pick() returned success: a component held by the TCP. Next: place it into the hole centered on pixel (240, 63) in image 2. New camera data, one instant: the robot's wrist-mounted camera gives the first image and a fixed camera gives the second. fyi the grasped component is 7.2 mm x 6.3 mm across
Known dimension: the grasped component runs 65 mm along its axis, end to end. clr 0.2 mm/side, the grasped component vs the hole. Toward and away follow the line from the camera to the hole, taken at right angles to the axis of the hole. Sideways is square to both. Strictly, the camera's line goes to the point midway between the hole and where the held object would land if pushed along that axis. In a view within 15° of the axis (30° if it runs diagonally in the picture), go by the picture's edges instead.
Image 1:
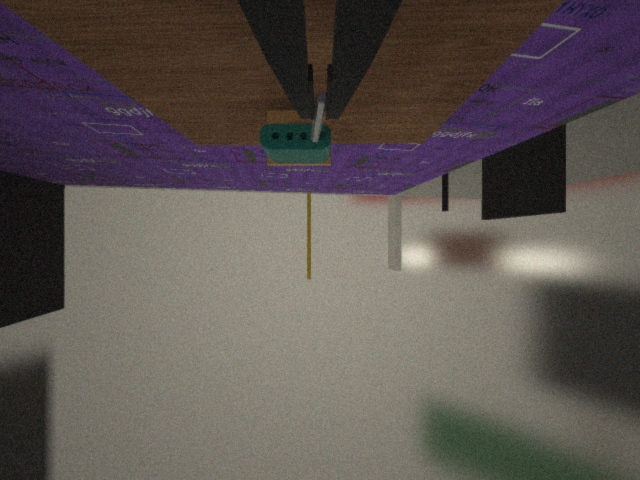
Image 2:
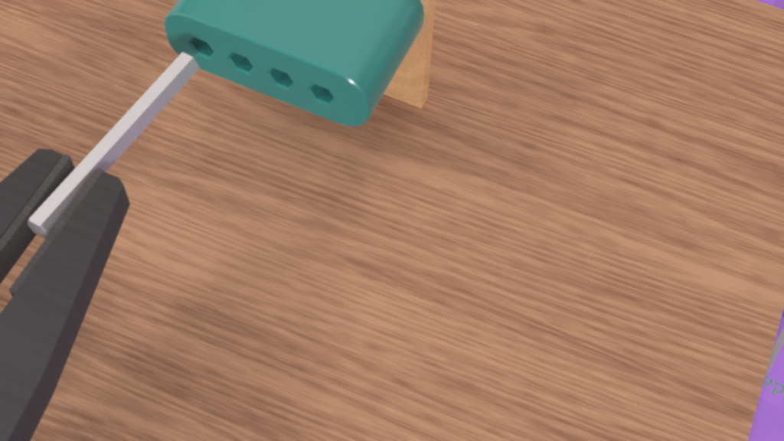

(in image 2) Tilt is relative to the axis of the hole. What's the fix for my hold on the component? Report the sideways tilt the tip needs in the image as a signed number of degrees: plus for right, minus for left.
-6°

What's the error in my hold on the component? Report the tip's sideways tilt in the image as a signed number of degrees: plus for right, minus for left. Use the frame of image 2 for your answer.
6°

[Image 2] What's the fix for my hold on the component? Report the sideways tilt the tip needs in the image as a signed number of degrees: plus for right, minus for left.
-6°

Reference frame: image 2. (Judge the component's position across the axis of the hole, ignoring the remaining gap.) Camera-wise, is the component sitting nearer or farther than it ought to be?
nearer

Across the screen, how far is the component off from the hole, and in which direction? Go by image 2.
11.8 mm to the left

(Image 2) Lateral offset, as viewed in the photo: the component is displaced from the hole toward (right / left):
Left
